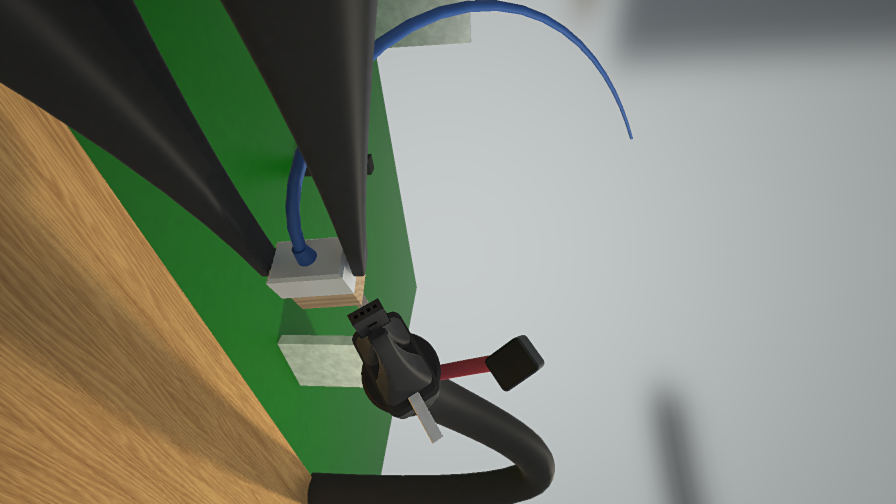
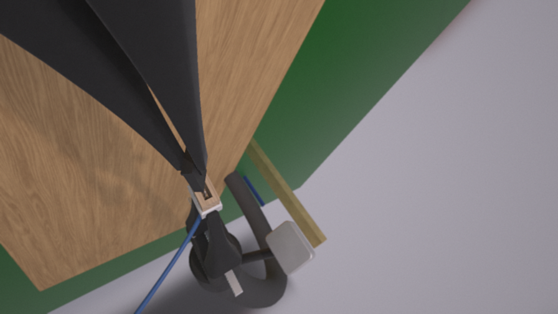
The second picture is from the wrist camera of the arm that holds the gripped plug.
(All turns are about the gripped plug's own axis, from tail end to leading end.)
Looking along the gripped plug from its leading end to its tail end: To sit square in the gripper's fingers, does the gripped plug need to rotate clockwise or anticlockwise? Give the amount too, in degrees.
0°

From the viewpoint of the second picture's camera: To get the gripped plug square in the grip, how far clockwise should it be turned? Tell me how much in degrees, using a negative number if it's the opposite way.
0
